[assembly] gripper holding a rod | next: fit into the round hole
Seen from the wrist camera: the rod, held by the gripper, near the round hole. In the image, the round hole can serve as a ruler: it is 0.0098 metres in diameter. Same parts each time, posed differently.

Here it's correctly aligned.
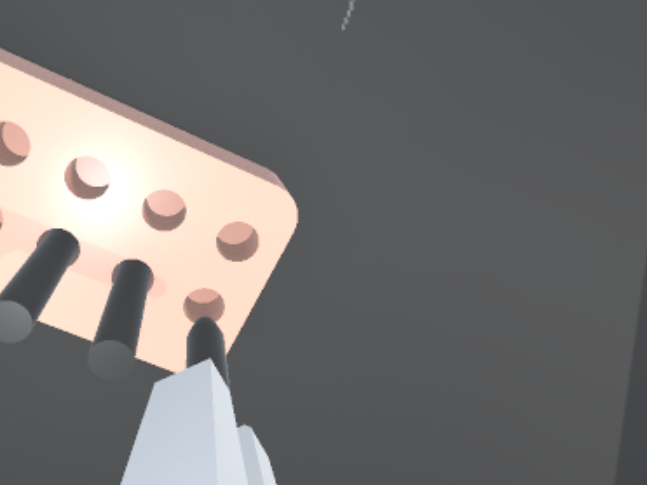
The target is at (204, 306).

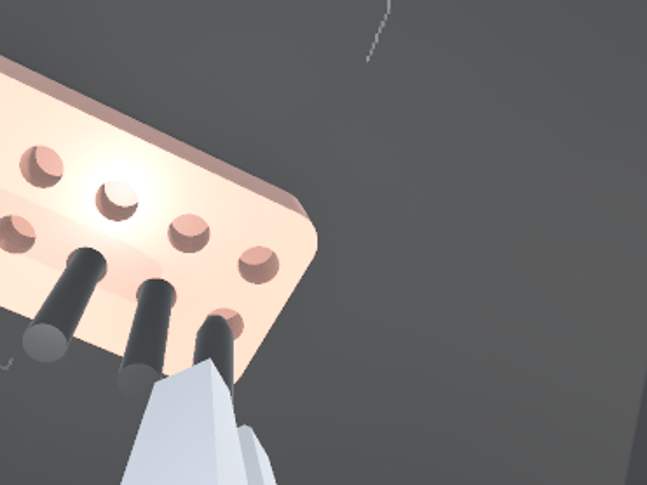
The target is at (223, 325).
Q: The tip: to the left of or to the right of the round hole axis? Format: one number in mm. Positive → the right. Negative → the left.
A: -2

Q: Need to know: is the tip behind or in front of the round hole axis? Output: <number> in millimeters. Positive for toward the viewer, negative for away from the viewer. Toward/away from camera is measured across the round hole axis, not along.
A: 7
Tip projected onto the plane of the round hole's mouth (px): (215, 298)
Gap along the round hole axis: 10 mm

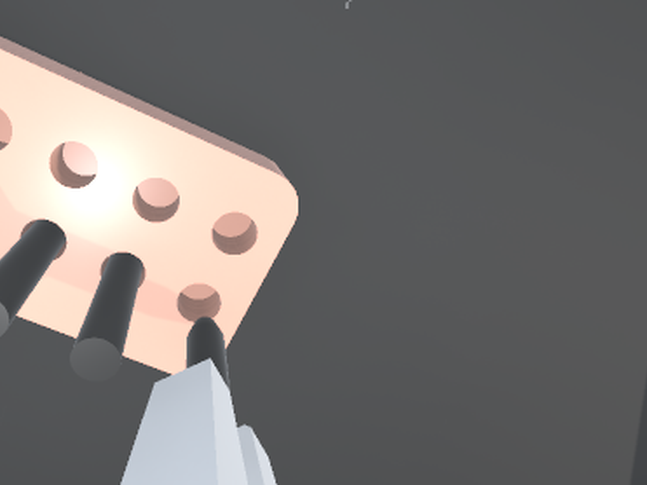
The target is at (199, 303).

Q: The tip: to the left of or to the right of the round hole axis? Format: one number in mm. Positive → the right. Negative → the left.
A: 1

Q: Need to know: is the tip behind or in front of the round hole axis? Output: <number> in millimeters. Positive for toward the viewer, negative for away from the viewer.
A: -4
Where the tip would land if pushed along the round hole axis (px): (204, 320)
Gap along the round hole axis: 3 mm
